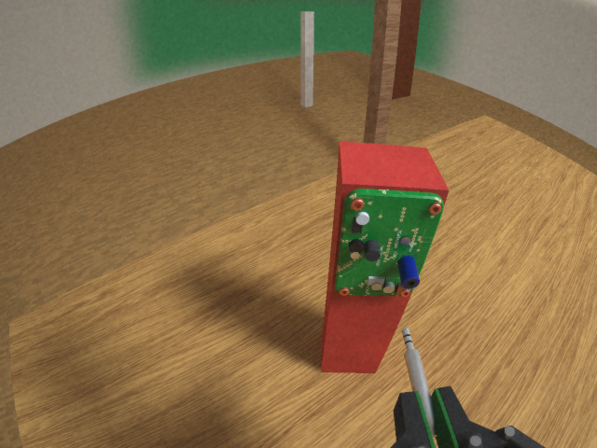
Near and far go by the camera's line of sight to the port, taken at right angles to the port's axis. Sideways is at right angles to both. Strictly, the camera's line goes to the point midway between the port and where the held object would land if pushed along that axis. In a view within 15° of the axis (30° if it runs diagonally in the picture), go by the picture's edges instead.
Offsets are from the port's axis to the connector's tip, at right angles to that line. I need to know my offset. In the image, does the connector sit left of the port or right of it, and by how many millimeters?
Left of it, 6.6 mm
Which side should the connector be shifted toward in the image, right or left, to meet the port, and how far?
Right, 6.6 mm
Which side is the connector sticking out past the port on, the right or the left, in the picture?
left
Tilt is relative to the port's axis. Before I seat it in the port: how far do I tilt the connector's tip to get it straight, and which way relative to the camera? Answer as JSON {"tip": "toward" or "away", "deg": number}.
{"tip": "toward", "deg": 4}
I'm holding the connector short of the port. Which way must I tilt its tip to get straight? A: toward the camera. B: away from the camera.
A
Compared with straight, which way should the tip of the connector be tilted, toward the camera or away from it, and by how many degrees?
Toward the camera, 4°
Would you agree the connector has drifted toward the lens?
No
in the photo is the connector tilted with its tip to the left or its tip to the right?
left
